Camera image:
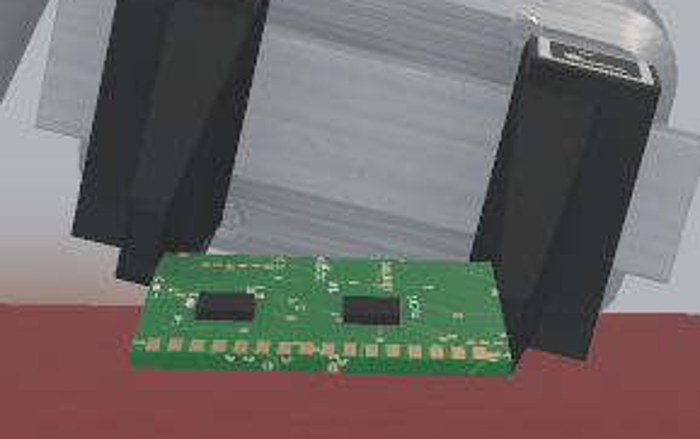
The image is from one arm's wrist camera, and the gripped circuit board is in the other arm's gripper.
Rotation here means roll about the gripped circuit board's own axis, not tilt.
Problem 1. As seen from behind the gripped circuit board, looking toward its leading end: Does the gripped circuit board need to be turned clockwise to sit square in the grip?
No
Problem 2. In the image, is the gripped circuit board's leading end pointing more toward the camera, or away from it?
Toward
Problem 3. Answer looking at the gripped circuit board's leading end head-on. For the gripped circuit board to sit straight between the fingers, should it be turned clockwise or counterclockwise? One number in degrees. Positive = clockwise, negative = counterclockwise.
11
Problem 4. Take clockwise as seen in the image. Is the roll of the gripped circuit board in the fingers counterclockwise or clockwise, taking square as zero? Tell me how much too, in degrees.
Counterclockwise, 11°
